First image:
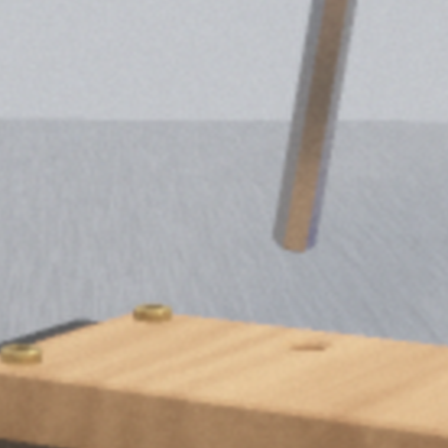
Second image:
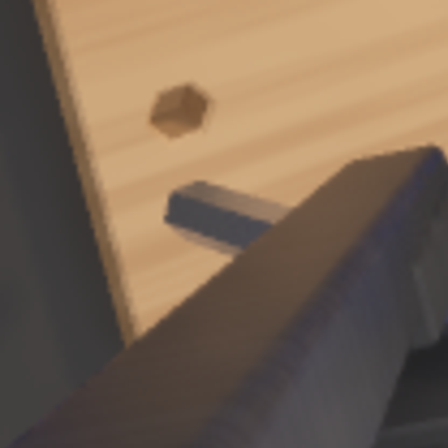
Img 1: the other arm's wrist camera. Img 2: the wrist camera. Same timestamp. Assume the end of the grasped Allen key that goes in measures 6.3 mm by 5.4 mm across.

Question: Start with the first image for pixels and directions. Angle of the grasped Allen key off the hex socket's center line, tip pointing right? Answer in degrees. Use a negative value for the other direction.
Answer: -9
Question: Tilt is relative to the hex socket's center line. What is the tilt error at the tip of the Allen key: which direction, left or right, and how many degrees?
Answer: Left, 9°
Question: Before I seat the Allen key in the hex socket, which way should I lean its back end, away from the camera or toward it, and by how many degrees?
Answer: Away from the camera, by 14 degrees.
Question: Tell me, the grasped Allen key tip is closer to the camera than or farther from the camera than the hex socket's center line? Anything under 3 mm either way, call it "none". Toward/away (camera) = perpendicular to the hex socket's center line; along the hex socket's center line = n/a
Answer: farther
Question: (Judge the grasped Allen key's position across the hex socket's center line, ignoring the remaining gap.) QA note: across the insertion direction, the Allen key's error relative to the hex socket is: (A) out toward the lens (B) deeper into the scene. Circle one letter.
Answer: B
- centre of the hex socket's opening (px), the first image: (306, 344)
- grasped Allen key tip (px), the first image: (293, 244)
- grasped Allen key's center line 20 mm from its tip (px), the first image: (315, 111)
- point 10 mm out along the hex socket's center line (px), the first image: (306, 271)
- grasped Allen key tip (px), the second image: (190, 209)
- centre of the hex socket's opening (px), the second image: (181, 114)
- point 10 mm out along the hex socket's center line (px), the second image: (213, 149)
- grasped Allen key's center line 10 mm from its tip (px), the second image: (231, 223)
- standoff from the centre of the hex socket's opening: 12.7 mm
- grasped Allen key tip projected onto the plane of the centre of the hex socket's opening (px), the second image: (150, 161)
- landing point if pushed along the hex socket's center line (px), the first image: (293, 336)
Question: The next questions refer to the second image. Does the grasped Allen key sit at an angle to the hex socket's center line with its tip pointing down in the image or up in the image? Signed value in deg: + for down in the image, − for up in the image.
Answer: 15
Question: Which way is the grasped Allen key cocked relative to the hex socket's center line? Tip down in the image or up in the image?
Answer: down
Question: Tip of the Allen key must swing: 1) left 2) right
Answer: 2
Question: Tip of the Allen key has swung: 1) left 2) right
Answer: 1
